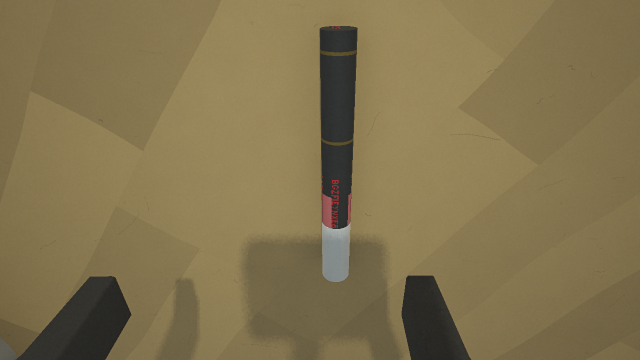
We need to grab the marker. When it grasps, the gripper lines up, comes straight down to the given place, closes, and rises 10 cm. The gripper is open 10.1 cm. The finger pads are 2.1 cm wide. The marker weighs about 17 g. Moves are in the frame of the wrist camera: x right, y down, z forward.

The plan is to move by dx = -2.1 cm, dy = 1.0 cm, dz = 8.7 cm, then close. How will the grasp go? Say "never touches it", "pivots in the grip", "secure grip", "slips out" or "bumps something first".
bumps something first

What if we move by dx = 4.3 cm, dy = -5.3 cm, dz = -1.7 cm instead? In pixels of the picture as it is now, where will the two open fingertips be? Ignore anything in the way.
(232, 147) and (557, 143)

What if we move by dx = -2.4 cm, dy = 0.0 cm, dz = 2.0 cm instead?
(92, 281) and (333, 280)

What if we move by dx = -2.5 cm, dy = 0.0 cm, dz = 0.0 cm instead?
(55, 296) and (333, 296)

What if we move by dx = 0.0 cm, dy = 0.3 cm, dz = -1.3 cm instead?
(101, 320) and (413, 321)

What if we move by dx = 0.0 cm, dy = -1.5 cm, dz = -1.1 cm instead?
(106, 262) and (411, 261)

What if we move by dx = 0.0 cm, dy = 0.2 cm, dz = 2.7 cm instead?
(157, 281) and (388, 280)

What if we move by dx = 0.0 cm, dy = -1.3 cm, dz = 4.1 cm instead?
(171, 241) and (382, 240)
